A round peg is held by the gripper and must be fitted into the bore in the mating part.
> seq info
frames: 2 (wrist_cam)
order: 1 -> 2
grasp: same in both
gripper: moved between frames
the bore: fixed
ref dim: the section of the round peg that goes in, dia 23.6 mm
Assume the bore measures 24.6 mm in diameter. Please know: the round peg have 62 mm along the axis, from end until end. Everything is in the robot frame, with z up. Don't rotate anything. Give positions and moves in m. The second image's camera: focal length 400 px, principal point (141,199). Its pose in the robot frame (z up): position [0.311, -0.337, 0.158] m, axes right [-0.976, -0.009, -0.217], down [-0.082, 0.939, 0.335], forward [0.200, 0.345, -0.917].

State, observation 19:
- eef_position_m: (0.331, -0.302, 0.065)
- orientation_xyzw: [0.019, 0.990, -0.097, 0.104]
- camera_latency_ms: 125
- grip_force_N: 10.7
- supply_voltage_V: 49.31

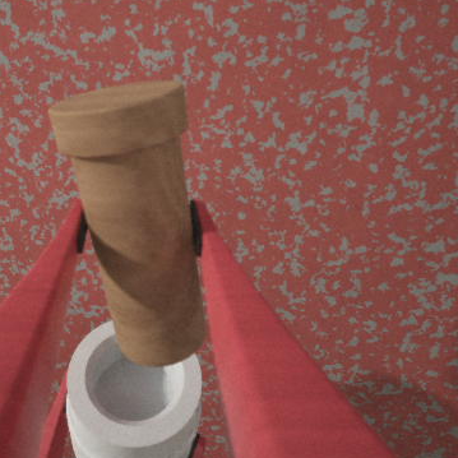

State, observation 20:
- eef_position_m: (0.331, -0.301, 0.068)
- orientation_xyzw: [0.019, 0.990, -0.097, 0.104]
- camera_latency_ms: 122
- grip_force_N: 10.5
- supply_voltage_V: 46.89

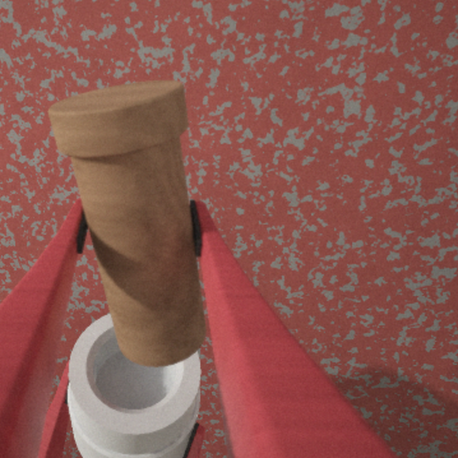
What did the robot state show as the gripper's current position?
(0.331, -0.301, 0.068)

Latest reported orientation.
[0.019, 0.990, -0.097, 0.104]

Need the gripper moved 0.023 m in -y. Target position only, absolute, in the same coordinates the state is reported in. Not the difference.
(0.331, -0.324, 0.068)

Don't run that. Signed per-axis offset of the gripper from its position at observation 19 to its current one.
(0.000, 0.001, 0.003)
